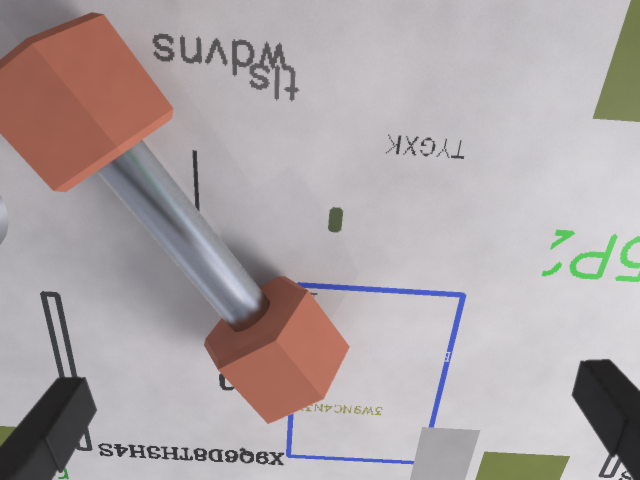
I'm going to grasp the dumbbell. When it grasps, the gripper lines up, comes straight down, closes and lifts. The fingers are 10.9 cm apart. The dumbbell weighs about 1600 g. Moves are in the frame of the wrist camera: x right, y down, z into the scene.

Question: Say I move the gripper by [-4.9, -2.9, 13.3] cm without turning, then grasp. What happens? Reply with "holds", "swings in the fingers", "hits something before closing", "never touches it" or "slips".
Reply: swings in the fingers
